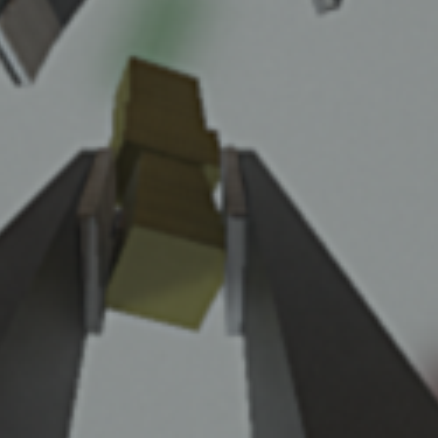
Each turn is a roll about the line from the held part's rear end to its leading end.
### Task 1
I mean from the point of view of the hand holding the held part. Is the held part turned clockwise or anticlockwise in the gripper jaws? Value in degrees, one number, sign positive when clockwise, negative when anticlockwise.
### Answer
21
